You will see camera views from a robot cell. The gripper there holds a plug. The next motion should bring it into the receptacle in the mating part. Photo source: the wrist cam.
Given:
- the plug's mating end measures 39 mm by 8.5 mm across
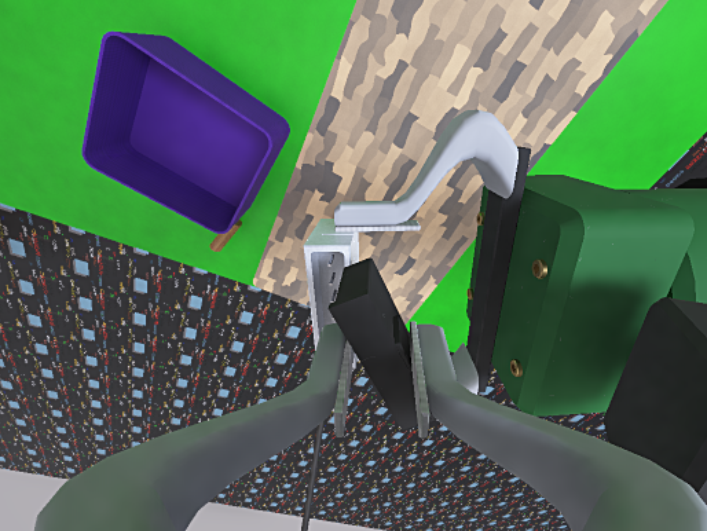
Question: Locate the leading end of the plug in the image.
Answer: (385, 317)
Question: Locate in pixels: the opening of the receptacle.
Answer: (332, 313)
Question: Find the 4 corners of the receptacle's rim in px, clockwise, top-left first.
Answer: (310, 251), (344, 252), (350, 364), (321, 364)
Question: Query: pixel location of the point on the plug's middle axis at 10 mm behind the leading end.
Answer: (386, 341)
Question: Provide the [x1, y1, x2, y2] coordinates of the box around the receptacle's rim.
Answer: [310, 251, 350, 364]
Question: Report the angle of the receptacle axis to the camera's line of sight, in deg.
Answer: 37
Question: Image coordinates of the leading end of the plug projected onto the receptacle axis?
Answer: (331, 317)
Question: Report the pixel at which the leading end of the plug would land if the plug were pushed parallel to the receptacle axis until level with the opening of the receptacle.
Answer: (385, 314)
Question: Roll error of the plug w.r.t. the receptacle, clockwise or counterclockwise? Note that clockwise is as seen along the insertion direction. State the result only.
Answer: counterclockwise
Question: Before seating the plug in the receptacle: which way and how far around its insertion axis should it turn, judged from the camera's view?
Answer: clockwise 24°
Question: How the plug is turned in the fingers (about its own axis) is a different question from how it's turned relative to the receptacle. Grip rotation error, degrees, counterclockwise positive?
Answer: +24°
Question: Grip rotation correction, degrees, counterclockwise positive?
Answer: -24°
